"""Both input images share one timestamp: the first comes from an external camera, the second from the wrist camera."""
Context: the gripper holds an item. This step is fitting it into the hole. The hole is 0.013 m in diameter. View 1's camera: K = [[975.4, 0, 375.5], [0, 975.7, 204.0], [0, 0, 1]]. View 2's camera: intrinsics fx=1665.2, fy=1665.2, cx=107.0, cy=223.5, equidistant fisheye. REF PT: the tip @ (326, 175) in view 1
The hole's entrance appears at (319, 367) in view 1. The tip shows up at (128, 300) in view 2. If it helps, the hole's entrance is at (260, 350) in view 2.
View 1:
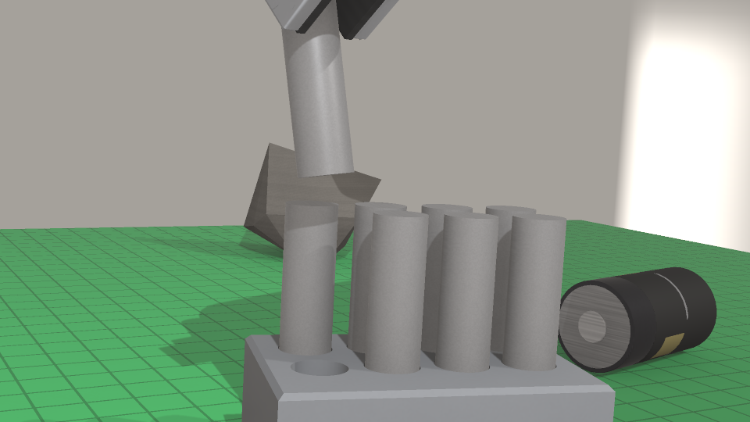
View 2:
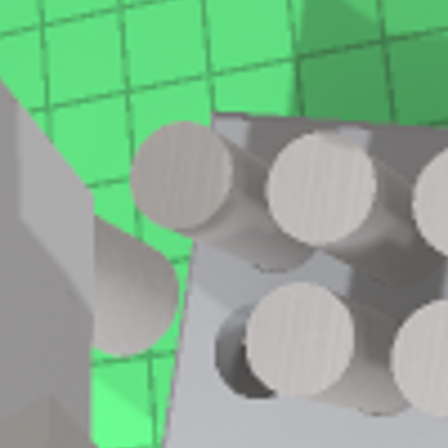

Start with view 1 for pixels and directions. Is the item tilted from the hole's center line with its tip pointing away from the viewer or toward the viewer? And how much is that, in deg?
toward, 5°
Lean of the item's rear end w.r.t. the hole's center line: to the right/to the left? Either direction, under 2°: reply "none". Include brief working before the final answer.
Tip at (326, 175)
30 mm back along its center line: (311, 38)
If it were straight, that would be at (332, 36)
The difference has a component of 21.6 px to the left
At about 4.62 px/mm, that's 21.6 / 4.62 = 4.7 mm
Its rear end leans asin(4.7 / 30) = 9° that way, so its tip points to the right
Answer: left
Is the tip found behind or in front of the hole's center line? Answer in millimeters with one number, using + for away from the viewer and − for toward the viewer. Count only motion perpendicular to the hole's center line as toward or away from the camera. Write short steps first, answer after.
View 1: tip at (326, 175), hole at (319, 367)
View 2: tip at (128, 300), hole at (260, 350)
Let g be the gap along the axis, d the offset away from view 1's camera, and s the offset to the right in view 1
s ≈ -0.7 mm
In view 1 it looks 41.5 mm out along the axis: 0.96 g + 0.27 d = 41.5
In view 2 it looks -1.4 mm across the axis (down is positive): -1.0 d + 0.08 s = -1.4
Solving: g = 42.9 mm, d = 1.3 mm
Answer: 1.3
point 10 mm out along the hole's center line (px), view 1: (321, 323)
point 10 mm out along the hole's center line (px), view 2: (234, 343)
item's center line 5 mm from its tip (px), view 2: (105, 288)
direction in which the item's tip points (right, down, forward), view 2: [0.51, 0.29, 0.81]
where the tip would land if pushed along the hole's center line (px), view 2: (259, 339)
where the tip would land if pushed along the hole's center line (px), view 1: (316, 365)
